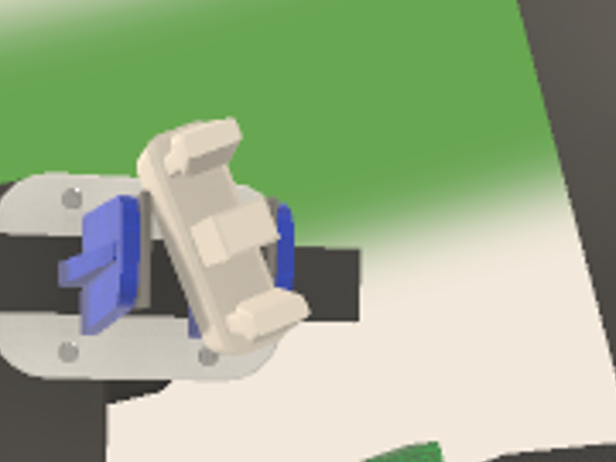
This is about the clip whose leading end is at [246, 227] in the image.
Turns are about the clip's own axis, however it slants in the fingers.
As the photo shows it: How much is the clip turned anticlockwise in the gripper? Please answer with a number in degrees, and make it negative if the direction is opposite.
+23
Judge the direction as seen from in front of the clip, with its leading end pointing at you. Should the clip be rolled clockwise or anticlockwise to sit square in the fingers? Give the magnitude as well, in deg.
Clockwise, 23 degrees
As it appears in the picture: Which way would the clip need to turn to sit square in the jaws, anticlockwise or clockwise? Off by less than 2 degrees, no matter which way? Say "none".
Clockwise
